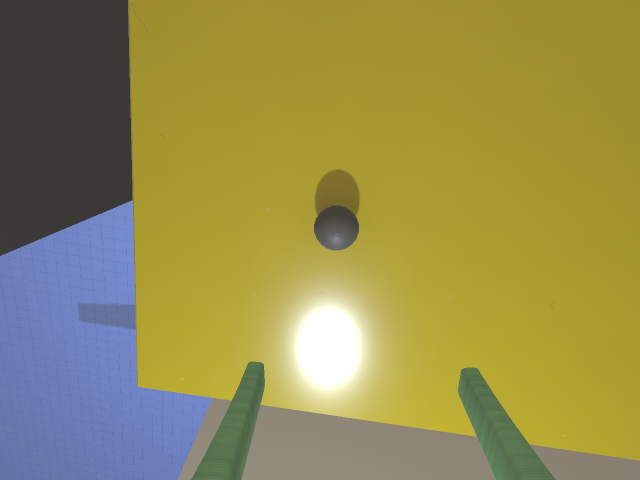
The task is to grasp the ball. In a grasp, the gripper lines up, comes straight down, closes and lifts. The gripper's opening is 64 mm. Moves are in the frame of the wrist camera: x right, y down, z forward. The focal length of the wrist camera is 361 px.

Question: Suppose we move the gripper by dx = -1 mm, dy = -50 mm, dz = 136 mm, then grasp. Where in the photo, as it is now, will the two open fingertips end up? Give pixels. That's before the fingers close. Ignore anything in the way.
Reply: [292, 232] and [383, 234]

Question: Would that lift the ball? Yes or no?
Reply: No
